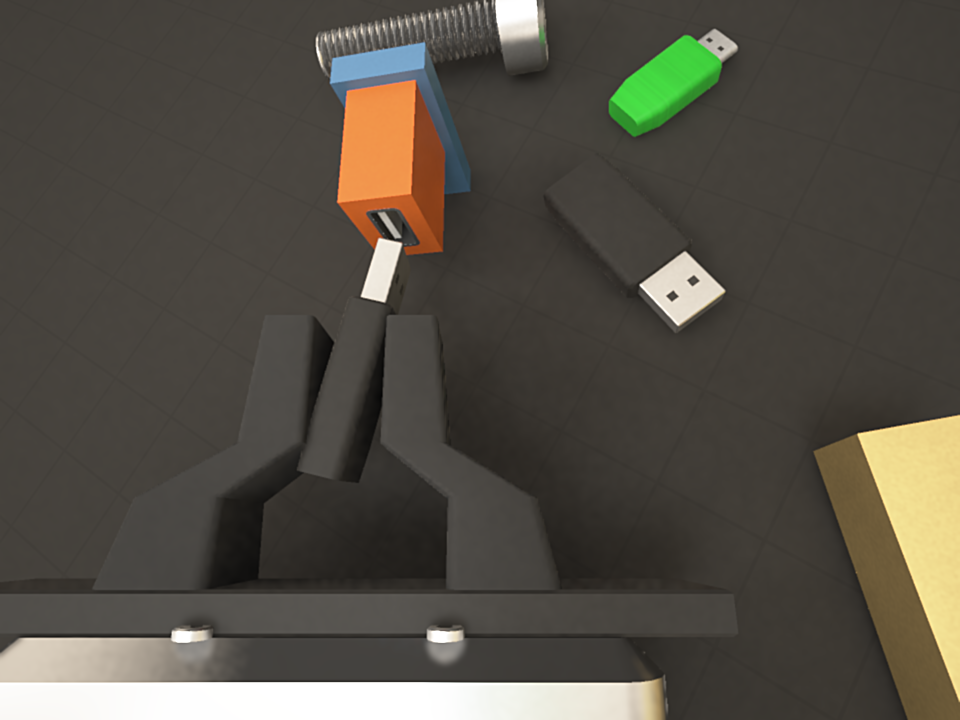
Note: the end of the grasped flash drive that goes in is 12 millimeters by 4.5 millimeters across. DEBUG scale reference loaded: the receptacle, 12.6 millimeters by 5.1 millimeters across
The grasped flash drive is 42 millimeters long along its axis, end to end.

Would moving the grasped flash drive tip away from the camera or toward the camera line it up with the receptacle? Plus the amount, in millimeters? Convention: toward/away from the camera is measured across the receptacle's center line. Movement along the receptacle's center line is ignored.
away, 2 mm
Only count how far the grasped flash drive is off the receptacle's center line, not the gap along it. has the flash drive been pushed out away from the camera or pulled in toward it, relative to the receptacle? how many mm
pulled in toward the camera, 2 mm
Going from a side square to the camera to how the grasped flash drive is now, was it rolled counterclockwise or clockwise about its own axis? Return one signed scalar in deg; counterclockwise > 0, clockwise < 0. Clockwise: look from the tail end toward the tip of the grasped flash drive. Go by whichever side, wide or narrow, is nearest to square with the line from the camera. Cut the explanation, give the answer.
+15.0
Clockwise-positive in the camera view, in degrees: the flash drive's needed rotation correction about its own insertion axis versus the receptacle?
-11.5°
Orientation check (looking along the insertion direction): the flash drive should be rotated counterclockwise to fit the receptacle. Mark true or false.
True
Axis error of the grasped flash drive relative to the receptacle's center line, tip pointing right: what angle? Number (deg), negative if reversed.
+12.7
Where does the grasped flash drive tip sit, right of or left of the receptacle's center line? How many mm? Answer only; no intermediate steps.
right, 1 mm
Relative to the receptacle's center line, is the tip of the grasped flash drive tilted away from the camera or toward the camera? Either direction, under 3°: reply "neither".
toward
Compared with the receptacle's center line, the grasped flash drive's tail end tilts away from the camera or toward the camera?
away
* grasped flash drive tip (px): (396, 253)
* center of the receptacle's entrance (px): (394, 228)
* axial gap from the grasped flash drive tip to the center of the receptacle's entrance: 6 mm
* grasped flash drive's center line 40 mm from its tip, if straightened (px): (385, 470)
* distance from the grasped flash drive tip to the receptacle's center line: 2 mm
